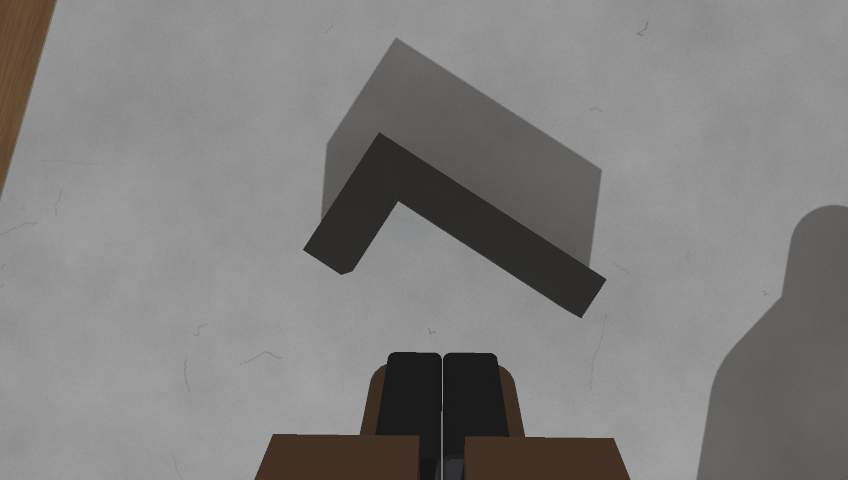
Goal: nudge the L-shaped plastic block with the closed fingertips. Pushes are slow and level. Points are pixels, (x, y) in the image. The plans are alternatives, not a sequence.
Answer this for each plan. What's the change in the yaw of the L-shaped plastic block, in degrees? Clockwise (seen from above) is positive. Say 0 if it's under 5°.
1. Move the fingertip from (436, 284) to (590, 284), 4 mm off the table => -15
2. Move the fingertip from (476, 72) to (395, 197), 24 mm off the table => -30
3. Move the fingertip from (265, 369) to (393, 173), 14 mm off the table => 38
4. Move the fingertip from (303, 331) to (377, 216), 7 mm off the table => 24
